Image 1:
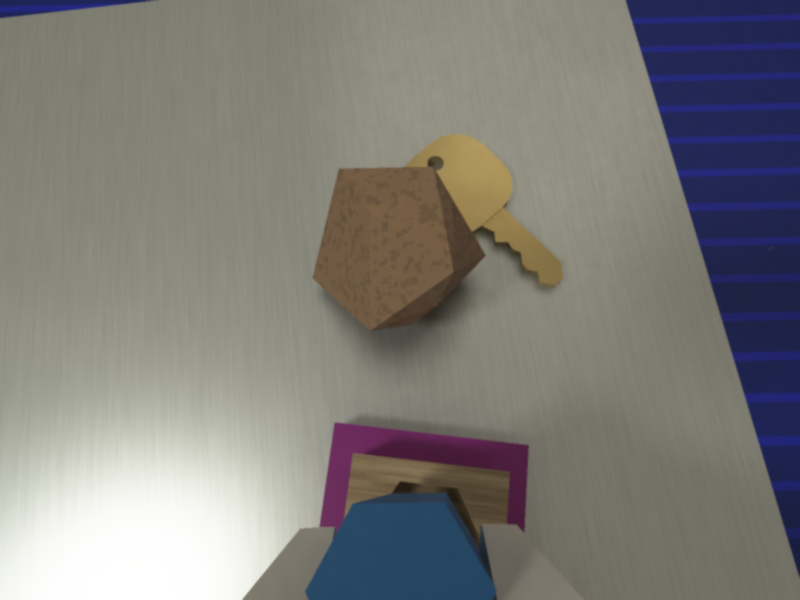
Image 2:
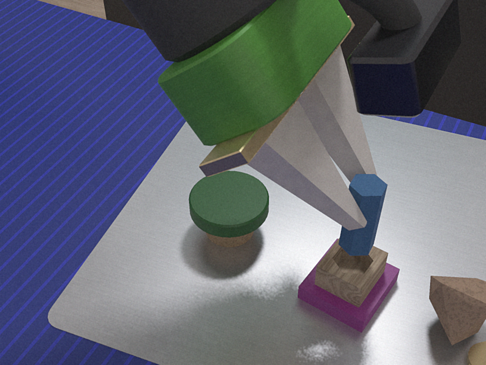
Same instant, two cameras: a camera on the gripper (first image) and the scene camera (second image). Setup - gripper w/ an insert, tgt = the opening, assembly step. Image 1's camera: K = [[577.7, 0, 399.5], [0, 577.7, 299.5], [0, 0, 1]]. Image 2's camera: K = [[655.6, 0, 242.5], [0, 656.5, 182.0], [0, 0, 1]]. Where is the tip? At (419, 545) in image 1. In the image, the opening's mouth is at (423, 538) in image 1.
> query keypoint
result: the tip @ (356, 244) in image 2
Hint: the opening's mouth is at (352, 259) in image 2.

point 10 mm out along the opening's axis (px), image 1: (425, 545)
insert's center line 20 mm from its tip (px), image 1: (411, 564)
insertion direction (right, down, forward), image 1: [0.01, 0.29, 0.96]
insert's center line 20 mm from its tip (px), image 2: (362, 213)
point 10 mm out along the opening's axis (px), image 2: (355, 245)
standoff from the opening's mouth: 10 mm
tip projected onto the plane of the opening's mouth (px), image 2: (353, 258)
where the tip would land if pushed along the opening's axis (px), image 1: (418, 537)

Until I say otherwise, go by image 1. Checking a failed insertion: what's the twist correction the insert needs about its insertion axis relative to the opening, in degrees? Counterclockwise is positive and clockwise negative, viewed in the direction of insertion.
-7.6°

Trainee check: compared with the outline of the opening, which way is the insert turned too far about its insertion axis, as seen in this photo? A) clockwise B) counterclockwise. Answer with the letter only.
B

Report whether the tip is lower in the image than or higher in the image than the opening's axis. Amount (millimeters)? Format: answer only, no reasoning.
0 mm

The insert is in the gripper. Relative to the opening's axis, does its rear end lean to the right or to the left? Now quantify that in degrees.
3.9 deg left

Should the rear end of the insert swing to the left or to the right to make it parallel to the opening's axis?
right

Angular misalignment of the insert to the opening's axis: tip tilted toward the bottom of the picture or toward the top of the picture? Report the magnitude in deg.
0.5 deg down
